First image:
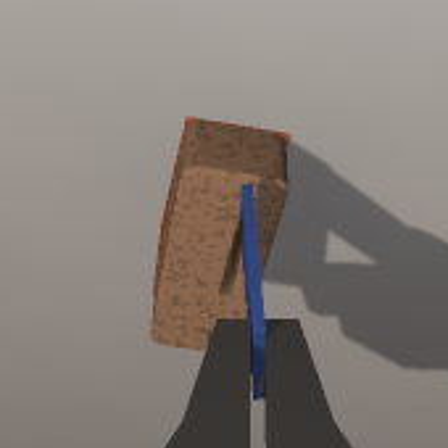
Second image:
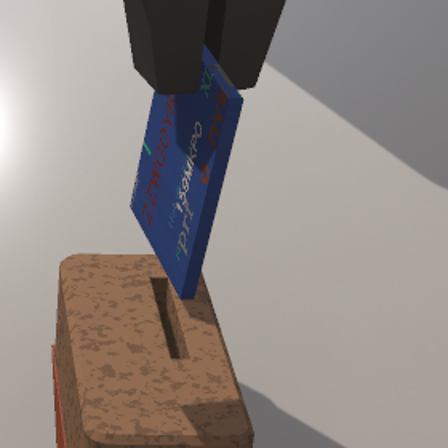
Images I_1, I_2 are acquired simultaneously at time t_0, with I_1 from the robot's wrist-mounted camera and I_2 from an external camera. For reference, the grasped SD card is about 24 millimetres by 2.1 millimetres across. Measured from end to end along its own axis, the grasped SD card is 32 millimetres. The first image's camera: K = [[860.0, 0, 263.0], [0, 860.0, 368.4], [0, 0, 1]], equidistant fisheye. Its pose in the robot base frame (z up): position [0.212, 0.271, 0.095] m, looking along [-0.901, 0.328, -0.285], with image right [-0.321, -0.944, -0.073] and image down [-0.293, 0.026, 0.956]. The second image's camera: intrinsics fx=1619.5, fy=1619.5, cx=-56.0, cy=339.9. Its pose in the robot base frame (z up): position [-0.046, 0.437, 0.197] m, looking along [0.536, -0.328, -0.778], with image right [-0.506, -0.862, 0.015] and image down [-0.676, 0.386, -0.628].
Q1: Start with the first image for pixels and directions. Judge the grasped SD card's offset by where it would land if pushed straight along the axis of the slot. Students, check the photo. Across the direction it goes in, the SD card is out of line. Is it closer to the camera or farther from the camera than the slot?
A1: Closer
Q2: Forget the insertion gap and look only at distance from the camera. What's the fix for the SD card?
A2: Move it away from the camera.
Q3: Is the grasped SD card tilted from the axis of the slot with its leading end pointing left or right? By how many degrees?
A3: Left, 4 degrees
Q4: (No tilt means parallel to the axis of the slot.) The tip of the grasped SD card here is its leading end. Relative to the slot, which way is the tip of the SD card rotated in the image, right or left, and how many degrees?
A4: Left, 4 degrees
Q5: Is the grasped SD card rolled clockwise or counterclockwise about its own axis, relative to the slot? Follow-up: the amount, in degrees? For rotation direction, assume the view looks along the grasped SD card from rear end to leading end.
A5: Counterclockwise, 12 degrees
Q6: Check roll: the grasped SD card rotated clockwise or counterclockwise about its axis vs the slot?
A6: Counterclockwise
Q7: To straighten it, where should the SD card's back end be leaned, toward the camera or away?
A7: It should be leaned toward the camera.
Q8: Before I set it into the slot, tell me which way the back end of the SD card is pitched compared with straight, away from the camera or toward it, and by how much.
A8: Away from the camera by 9°
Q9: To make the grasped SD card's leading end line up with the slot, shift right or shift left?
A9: Left
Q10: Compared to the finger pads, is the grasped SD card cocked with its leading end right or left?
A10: Left
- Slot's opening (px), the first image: (235, 255)
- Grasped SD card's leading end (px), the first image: (247, 224)
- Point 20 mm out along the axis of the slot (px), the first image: (234, 328)
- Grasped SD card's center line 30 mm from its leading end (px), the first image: (258, 358)
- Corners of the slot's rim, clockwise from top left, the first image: (241, 210), (254, 212), (230, 296), (219, 294)
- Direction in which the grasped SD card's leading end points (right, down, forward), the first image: [-0.07, -0.87, 0.49]
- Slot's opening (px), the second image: (169, 315)
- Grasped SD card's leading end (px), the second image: (160, 252)
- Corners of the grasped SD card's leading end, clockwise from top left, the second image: (129, 207), (142, 207), (193, 300), (179, 300)
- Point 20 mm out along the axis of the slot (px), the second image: (181, 184)
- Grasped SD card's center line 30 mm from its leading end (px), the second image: (202, 67)
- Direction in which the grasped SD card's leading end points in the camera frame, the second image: [-0.11, 0.80, 0.60]
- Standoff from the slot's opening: 0.0040 m
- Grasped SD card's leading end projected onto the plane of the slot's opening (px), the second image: (158, 276)
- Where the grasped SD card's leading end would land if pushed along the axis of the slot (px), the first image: (247, 210)
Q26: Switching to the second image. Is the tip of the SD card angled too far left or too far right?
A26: Too far left
